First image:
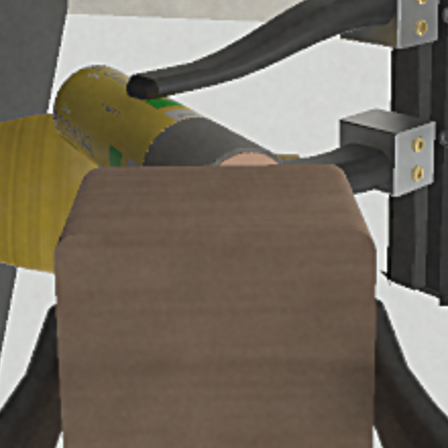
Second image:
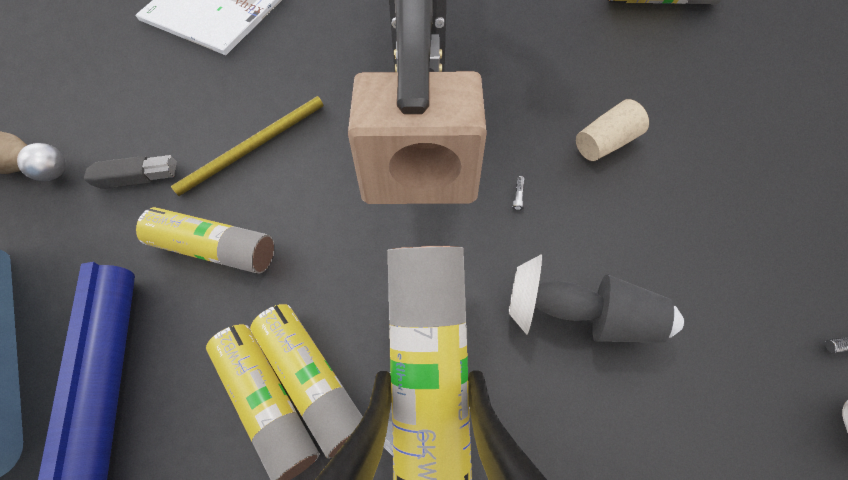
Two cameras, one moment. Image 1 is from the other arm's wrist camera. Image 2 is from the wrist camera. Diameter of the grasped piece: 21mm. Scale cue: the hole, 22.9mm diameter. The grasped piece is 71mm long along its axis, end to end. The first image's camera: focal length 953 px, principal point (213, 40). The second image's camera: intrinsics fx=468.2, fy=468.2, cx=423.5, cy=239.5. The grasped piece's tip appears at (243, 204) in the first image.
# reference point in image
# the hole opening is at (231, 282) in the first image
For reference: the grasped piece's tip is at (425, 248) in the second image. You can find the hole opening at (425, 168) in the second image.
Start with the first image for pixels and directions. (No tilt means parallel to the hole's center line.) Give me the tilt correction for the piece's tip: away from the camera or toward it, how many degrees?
Toward the camera, 3.5°

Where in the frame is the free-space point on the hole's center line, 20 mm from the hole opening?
(228, 228)

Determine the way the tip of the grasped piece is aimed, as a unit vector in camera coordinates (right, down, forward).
[0.48, 0.18, -0.86]

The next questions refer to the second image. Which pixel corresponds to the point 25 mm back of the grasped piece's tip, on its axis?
(428, 339)

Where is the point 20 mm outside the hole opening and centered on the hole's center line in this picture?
(425, 220)

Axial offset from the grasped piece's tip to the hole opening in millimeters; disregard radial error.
30.9 mm

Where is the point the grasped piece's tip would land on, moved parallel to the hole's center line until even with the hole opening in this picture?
(425, 162)

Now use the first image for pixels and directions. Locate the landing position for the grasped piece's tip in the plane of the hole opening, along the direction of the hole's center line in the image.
(250, 281)
